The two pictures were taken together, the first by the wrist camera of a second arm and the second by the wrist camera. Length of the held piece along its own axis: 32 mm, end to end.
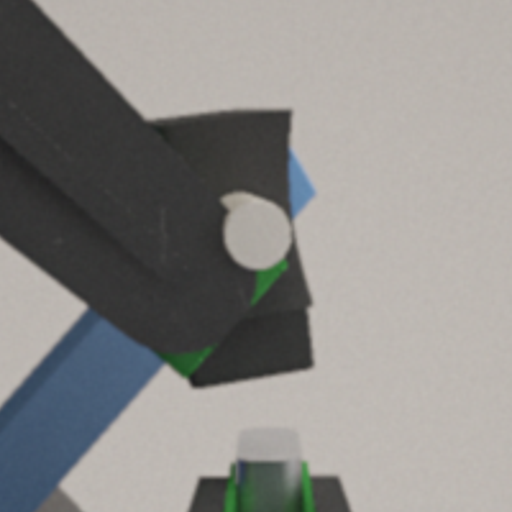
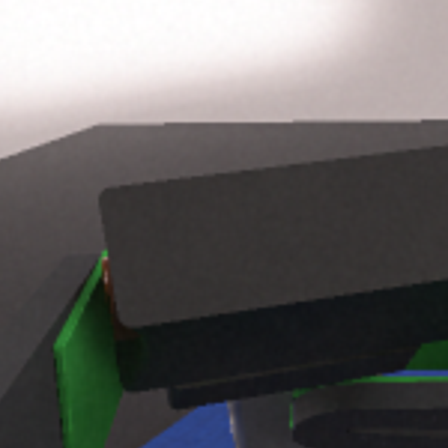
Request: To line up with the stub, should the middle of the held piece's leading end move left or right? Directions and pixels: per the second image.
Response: right
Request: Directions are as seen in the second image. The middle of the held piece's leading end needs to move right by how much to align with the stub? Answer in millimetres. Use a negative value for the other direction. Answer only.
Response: 3.0
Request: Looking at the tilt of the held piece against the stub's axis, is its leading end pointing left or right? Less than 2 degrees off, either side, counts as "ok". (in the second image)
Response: left
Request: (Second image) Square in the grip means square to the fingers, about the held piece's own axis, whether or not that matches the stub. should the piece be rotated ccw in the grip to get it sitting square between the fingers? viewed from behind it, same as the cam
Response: no
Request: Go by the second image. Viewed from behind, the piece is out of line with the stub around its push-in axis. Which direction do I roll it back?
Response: Clockwise
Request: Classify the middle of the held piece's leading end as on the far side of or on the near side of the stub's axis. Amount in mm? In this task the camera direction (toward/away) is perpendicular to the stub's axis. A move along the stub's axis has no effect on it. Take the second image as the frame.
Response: near side, 4.8 mm
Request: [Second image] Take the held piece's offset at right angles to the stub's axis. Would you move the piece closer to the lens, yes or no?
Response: No
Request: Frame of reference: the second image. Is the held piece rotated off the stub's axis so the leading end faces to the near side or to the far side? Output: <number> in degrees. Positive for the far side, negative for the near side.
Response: 7
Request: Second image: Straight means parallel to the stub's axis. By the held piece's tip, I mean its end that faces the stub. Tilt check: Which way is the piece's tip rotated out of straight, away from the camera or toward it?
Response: The tip is rotated 7° away from the camera.
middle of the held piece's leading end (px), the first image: [233, 353]
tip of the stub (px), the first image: [269, 442]
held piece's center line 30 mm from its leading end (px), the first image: [202, 130]
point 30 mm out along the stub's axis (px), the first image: [267, 224]
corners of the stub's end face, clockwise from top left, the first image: [239, 427], [297, 427], [303, 460], [235, 460]
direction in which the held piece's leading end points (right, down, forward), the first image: [0.11, 0.93, 0.35]
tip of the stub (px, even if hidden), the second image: [301, 338]
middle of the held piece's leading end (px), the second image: [279, 331]
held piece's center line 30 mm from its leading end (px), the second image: [312, 235]
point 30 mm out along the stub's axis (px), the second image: [297, 226]
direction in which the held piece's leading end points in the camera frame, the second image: [-0.18, 0.36, 0.92]
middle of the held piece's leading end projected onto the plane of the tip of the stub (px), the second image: [281, 370]
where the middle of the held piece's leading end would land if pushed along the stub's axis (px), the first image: [234, 439]
